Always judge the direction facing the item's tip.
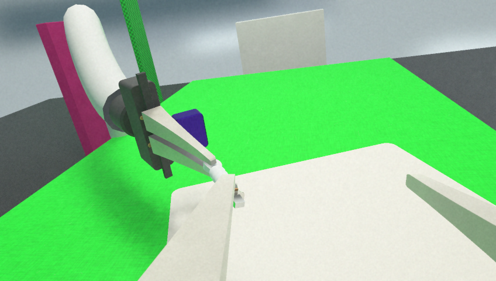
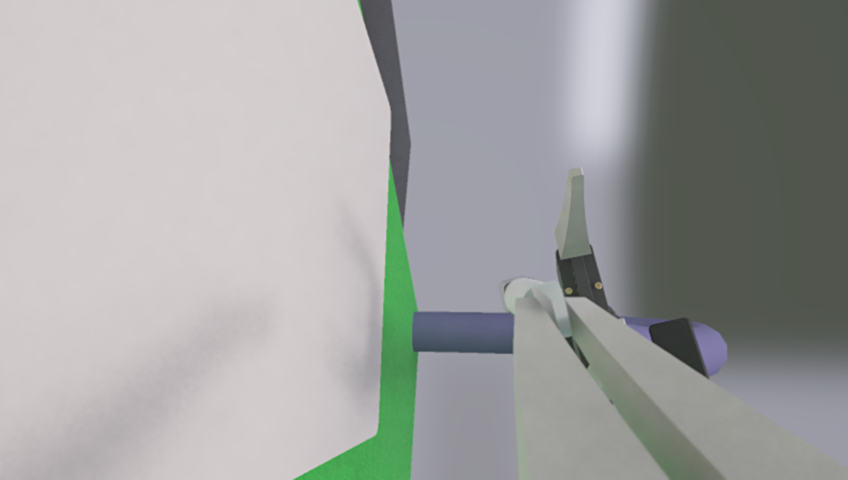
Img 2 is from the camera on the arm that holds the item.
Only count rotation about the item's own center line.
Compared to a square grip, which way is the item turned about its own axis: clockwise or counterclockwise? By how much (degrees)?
clockwise, 14°
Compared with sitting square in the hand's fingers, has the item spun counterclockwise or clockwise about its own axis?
clockwise
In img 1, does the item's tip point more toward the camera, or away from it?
toward
